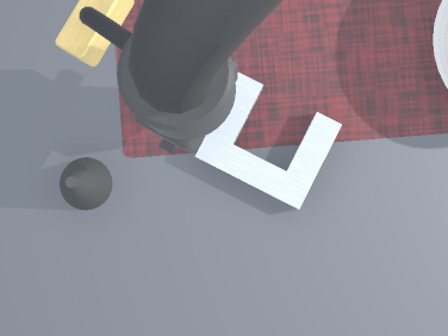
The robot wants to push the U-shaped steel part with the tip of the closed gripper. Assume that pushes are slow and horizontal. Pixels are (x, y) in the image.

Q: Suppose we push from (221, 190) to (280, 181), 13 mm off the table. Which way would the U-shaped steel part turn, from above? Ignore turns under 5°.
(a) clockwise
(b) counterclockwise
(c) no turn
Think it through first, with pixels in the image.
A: In the image, it goes mostly right.
The center of mass is at (264, 148).
The push's line passes below the center of mass.
Pushing right, below the center of mass, turns it counterclockwise.
Answer: b
